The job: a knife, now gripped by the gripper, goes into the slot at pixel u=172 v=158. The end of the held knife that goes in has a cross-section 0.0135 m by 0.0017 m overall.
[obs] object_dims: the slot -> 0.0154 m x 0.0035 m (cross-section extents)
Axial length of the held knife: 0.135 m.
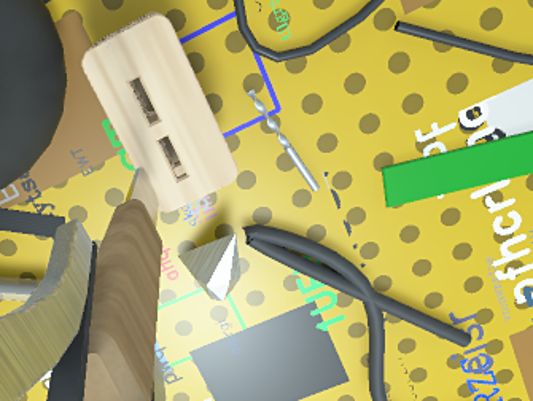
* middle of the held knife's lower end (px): (148, 181)
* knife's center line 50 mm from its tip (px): (140, 219)
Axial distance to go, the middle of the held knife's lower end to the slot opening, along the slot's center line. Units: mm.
Can't tell exactly when looking along the axis: roughly 0 to 17 mm. A look from the side would settle it.
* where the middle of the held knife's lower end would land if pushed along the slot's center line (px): (148, 177)
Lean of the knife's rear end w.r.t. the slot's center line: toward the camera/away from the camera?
toward
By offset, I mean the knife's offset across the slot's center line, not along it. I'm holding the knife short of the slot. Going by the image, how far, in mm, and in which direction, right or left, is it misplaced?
8.9 mm, left
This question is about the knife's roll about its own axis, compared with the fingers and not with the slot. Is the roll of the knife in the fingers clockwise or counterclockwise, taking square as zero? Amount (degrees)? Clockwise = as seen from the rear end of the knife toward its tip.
0°
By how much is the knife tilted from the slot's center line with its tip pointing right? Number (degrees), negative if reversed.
3
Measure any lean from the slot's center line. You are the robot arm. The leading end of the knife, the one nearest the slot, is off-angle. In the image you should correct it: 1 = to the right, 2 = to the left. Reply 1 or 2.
2
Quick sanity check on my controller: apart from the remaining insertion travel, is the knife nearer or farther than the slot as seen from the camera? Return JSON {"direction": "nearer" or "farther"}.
{"direction": "farther"}
